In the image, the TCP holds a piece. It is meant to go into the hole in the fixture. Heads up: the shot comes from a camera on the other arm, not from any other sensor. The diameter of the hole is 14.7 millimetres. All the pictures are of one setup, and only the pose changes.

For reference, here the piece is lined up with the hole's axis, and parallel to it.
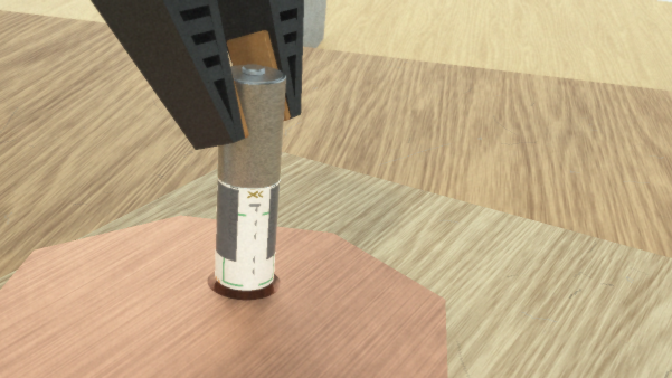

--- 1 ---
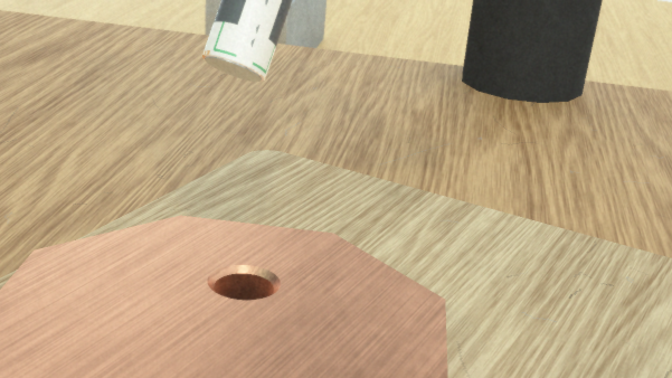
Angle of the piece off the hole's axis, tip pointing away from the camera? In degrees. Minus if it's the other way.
-28
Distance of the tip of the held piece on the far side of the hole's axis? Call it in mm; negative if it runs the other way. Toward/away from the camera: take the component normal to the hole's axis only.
0.5
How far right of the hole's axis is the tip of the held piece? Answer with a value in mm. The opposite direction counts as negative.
-4.4

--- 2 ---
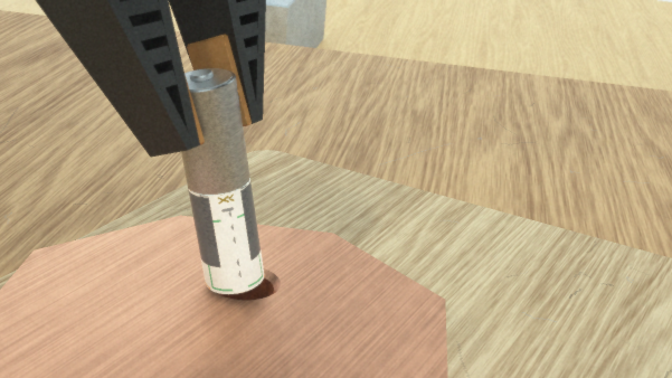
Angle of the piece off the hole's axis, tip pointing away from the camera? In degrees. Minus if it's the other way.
3
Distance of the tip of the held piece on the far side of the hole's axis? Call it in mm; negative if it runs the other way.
-1.4
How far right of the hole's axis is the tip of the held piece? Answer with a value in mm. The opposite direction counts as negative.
-2.2

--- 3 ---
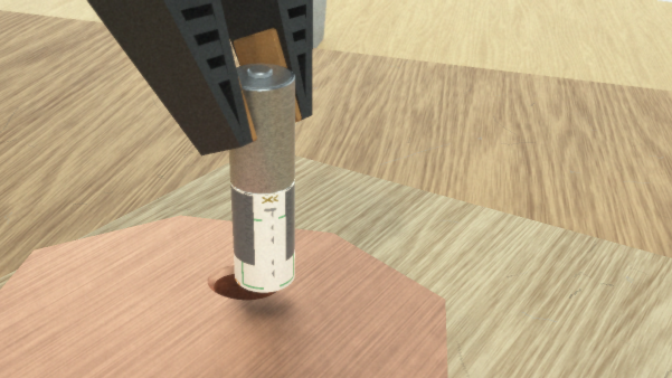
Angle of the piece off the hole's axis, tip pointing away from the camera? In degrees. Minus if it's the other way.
6
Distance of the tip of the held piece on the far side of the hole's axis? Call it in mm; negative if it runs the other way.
-4.1
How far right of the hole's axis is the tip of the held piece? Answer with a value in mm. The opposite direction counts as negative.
4.9

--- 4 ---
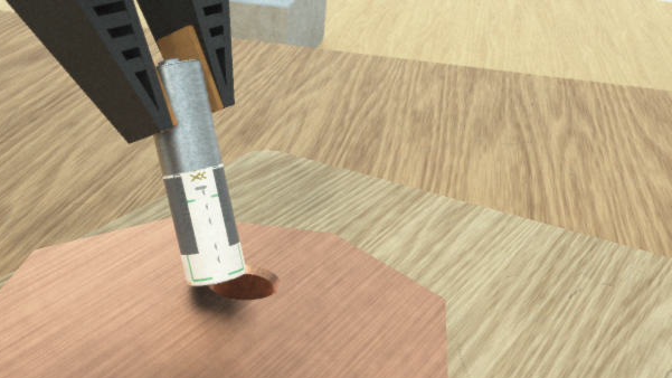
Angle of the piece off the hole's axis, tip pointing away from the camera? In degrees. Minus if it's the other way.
-19
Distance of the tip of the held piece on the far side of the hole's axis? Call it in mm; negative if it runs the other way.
-3.9
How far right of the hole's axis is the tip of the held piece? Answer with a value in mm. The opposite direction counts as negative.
-6.5

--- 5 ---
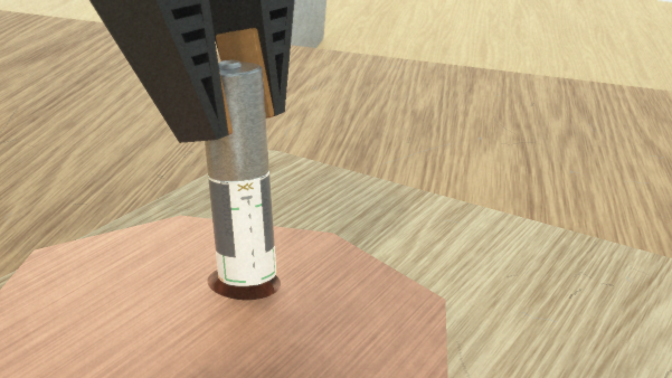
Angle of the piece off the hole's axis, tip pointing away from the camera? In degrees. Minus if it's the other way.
-4
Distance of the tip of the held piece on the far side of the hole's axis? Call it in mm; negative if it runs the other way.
1.6
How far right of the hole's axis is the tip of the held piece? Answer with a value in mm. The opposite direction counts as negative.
0.7

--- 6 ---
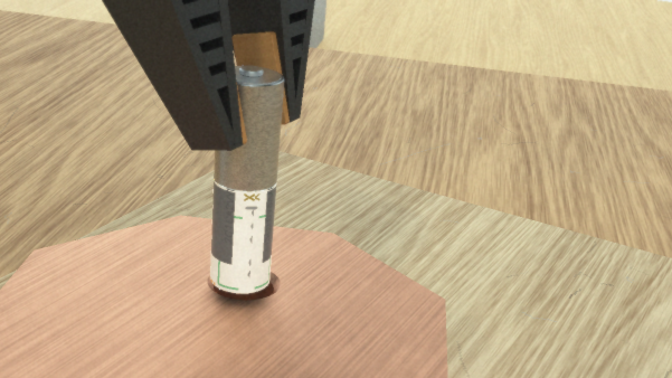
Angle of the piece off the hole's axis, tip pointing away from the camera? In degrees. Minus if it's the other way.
0
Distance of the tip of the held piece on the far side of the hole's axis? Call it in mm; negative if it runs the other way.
-2.3
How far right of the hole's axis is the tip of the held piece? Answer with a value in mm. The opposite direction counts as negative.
-1.0

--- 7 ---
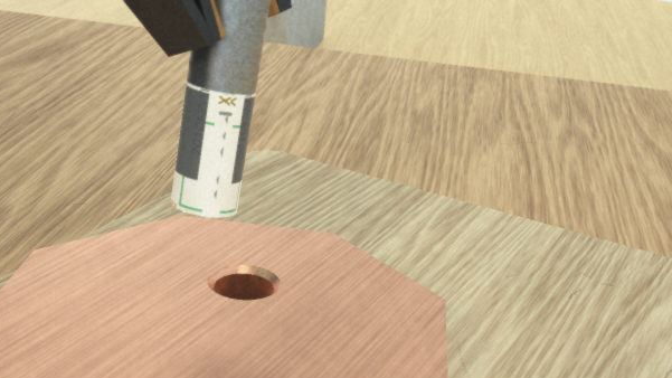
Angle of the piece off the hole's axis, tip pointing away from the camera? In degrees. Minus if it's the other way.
-7
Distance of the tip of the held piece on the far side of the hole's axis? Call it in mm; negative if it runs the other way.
-14.1
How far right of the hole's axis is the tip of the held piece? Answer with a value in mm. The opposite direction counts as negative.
-9.7
